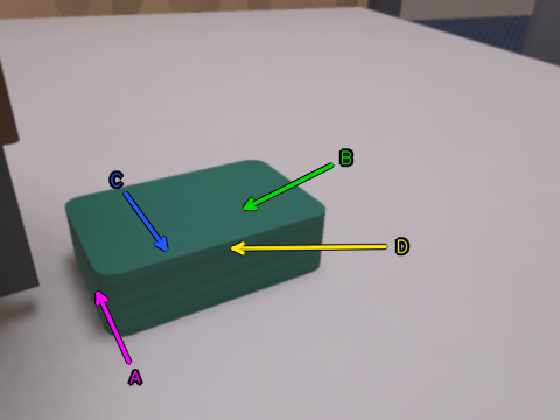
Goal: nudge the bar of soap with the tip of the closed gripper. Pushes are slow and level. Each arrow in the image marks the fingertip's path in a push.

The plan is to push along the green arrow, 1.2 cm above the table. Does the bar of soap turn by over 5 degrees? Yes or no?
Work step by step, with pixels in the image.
The push goes from (331, 165) to (245, 208).
In the image, it goes mostly left.
The center of mass is at (196, 234).
The push's line passes through the center of mass.
Pushing left, through the center of mass, slides it with almost no turn.
Answer: No
